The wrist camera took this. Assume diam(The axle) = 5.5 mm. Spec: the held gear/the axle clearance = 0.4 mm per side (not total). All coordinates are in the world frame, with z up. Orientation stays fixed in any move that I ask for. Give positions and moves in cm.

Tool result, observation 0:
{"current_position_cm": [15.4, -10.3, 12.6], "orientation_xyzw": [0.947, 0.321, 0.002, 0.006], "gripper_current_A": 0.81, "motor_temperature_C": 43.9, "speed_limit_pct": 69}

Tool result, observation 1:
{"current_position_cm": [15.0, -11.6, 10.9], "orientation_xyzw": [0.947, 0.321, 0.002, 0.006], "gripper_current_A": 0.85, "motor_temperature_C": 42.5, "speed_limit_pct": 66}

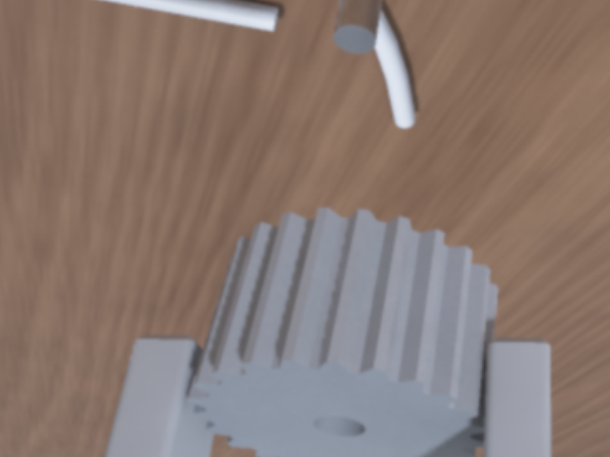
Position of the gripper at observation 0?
[15.4, -10.3, 12.6]
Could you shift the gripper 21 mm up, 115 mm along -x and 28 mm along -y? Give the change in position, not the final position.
[-11.5, -2.8, 2.1]
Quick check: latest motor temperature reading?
42.5 C
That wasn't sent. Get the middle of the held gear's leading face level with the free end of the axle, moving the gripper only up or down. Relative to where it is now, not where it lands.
[0.0, 0.0, -2.5]
